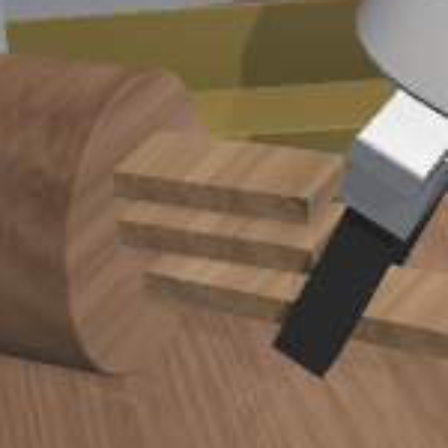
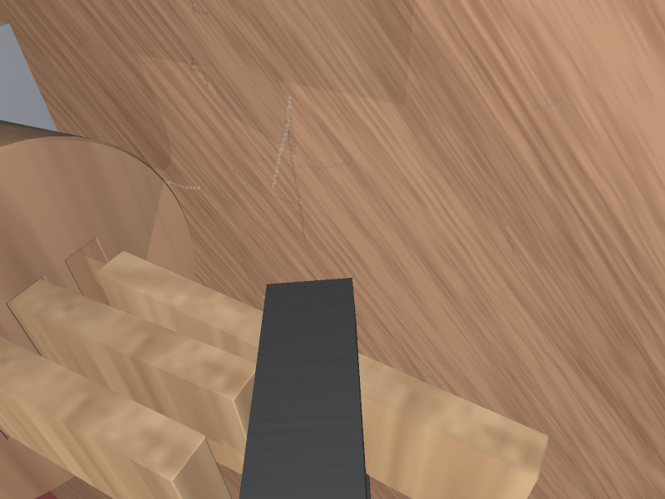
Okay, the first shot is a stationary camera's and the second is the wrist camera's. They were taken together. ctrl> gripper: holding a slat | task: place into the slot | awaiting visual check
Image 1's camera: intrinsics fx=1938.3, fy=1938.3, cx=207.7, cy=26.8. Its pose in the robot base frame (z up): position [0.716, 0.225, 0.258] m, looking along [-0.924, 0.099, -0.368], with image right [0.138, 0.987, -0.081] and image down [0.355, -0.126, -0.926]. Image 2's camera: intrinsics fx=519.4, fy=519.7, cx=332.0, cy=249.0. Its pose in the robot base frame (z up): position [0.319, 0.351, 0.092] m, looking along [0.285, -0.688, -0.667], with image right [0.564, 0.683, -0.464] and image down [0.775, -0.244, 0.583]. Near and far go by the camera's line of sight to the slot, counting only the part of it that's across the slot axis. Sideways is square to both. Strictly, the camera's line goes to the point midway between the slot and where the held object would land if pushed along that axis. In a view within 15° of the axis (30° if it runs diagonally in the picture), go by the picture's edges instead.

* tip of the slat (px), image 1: (171, 261)
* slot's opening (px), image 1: (148, 257)
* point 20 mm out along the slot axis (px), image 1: (228, 270)
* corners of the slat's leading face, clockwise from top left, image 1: (144, 271), (195, 227), (198, 252), (147, 296)
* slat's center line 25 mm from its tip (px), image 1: (268, 280)
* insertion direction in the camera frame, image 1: [-0.90, -0.09, 0.43]
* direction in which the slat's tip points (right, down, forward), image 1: [-0.85, -0.11, 0.52]
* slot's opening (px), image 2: (103, 293)
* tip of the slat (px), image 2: (125, 302)
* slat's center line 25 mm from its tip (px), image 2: (230, 353)
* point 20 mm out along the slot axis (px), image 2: (181, 323)
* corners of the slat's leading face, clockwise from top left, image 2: (95, 271), (122, 250), (150, 327), (128, 348)
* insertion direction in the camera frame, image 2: [-0.88, -0.23, 0.41]
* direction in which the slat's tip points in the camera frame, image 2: [-0.87, -0.32, 0.37]
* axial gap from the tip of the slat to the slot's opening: 6 mm
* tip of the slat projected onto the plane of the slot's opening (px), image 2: (104, 293)
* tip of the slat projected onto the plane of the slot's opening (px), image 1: (148, 257)
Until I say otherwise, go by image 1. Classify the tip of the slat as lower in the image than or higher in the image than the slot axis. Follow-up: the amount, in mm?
0 mm
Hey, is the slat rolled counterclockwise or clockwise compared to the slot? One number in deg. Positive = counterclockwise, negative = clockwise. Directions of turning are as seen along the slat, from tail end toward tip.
0
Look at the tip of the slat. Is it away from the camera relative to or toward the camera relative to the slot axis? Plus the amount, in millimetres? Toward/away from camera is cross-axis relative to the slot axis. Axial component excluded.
0 mm
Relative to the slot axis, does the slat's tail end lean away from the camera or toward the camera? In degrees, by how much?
toward, 5°
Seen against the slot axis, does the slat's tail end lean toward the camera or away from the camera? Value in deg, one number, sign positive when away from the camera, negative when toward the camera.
-5
